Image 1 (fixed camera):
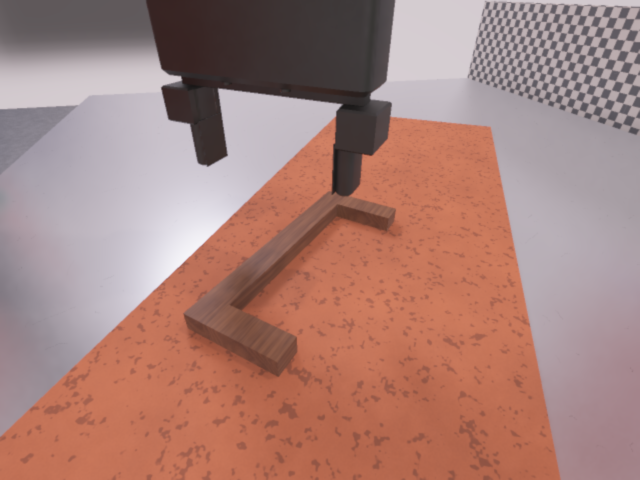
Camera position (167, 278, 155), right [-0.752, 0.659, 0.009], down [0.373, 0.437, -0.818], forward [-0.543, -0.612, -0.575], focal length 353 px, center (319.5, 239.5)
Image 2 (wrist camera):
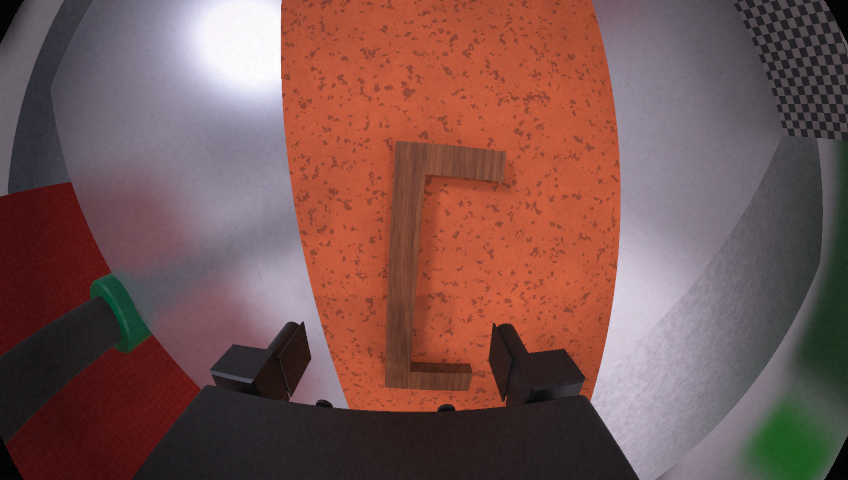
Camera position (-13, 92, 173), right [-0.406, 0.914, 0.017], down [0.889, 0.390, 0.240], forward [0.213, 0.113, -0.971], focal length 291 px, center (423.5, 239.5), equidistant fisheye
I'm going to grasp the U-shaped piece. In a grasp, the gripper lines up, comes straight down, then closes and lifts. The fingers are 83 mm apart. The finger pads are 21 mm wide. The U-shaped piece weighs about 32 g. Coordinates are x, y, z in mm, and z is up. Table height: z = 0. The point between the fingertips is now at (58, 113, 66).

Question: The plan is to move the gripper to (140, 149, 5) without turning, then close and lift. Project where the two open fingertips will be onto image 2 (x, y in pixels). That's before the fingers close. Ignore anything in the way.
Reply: (353, 391) and (460, 392)

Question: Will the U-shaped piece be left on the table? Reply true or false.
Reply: true

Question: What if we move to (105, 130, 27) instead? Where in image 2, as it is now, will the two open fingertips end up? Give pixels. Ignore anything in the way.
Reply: (335, 369) and (463, 371)

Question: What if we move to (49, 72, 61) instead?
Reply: (241, 283) and (413, 288)
